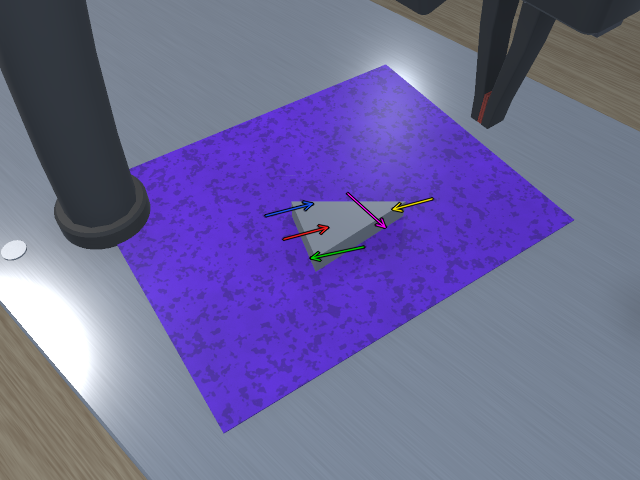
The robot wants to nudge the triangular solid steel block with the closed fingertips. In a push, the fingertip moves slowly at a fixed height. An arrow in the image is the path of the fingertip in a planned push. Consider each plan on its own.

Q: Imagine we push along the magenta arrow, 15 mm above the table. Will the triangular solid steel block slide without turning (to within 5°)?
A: No.

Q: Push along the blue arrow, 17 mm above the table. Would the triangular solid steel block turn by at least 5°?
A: Yes.

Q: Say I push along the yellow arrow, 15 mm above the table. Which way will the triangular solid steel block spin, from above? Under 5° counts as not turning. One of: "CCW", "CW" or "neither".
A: neither
